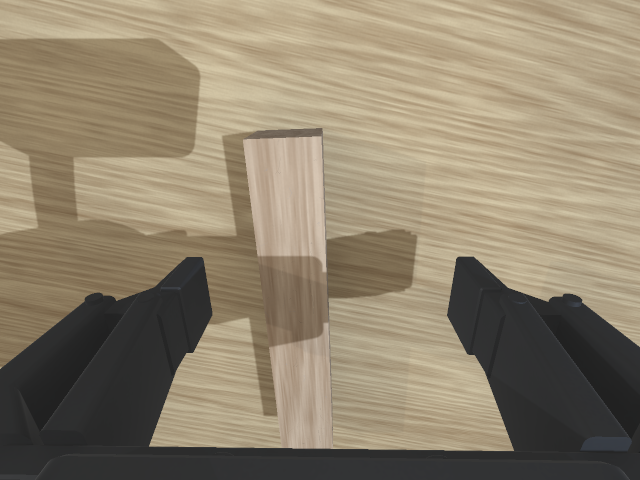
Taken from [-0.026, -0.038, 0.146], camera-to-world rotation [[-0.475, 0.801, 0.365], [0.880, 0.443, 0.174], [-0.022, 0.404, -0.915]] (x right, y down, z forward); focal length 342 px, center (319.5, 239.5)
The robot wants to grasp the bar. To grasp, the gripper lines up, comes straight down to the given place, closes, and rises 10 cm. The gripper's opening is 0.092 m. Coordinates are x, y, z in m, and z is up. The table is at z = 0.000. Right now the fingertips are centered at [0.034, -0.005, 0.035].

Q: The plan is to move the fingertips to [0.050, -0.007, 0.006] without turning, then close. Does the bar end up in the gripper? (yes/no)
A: yes

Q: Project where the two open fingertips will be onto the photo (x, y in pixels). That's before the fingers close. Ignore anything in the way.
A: [210, 278] and [405, 278]
